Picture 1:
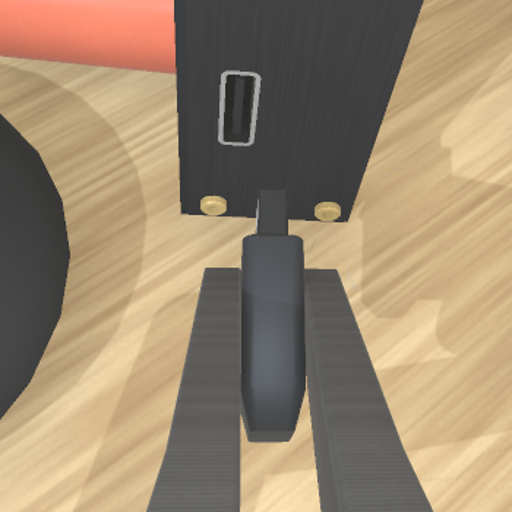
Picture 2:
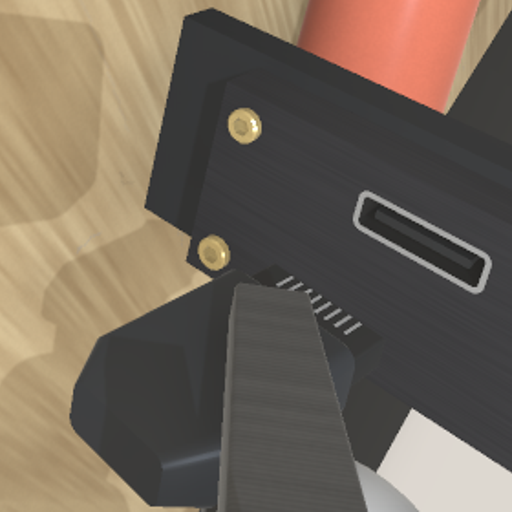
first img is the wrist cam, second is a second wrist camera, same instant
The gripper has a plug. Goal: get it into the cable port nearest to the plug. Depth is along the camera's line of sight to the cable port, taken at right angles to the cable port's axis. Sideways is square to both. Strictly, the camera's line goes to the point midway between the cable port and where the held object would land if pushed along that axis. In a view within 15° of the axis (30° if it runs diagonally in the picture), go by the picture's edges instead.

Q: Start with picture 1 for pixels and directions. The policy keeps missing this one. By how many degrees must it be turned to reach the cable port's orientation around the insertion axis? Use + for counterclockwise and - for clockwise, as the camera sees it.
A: -2.2°
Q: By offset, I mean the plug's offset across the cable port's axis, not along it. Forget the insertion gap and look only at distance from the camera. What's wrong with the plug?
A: Too far from the camera.
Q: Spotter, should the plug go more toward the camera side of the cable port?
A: Yes
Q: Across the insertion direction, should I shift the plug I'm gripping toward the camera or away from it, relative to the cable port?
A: I should shift it toward the camera.
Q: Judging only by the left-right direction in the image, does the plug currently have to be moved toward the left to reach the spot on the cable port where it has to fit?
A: Yes
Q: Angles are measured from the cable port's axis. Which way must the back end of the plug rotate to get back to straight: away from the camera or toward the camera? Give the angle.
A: Toward the camera, 7.5°
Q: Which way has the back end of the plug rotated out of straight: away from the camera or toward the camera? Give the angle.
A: Away from the camera, 7.5°
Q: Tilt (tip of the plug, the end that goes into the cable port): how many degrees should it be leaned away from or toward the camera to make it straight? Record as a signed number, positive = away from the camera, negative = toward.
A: 7.5°
